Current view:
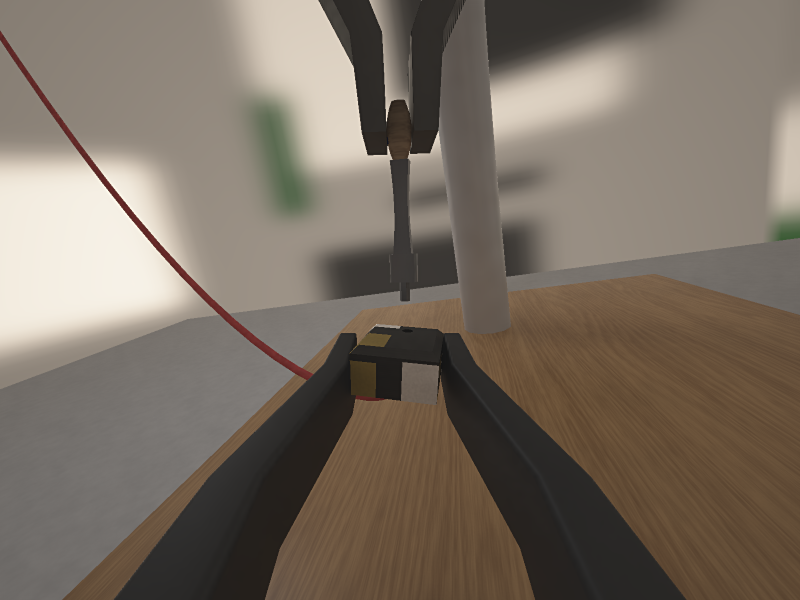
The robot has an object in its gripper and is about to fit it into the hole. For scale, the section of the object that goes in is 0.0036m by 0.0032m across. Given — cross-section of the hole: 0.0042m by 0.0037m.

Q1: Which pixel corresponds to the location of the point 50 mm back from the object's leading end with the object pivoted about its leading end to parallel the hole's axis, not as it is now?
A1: [410, 149]
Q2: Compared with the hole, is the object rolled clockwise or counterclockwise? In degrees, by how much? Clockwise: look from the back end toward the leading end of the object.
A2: Unclear from this view: somewhere between 19 degrees clockwise and 26 degrees counterclockwise. I'd look again from closer, or from another side.
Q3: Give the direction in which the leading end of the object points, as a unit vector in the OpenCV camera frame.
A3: [0.04, 0.99, 0.14]
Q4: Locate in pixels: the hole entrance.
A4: [407, 330]
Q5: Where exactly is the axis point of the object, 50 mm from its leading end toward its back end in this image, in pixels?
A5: [399, 152]
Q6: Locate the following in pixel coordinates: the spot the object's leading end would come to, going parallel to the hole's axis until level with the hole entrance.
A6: [404, 328]
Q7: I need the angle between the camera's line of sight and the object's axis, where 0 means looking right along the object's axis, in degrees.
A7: 82 degrees
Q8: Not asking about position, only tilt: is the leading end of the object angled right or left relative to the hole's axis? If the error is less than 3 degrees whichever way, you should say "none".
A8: Right
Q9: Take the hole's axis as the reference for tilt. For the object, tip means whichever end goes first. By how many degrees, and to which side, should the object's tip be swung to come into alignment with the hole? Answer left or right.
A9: 4 degrees, left
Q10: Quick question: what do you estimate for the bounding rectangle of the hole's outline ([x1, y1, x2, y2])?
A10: [402, 329, 413, 332]
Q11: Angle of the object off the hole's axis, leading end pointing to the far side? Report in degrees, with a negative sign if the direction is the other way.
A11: -4
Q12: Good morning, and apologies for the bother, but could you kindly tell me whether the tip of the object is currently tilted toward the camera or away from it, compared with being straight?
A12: Toward
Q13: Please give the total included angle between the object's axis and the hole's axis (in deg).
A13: 6 degrees
